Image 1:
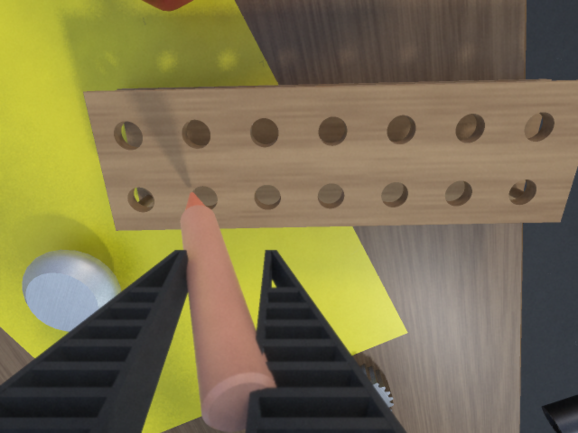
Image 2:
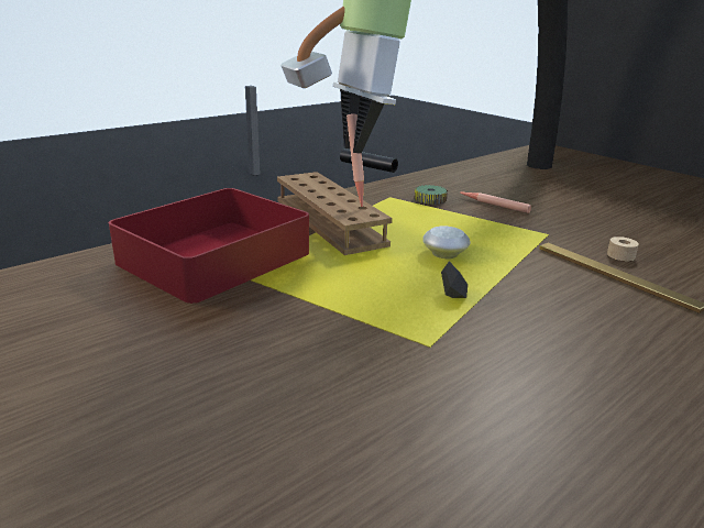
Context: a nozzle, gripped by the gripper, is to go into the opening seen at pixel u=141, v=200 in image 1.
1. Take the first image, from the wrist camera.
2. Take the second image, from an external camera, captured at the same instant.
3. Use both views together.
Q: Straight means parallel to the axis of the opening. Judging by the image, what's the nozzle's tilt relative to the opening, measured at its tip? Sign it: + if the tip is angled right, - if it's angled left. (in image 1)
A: -19°
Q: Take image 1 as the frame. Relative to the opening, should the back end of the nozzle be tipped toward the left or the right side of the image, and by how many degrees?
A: Toward the left side, 19 degrees
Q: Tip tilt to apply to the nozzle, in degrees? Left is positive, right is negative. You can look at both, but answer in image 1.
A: -19°
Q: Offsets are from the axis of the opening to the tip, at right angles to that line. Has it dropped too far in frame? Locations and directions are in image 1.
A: No
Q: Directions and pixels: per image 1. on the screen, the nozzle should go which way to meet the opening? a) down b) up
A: a
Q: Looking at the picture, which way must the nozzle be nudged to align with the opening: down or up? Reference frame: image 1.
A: Down
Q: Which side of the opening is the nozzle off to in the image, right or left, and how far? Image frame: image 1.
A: Right, 25 mm
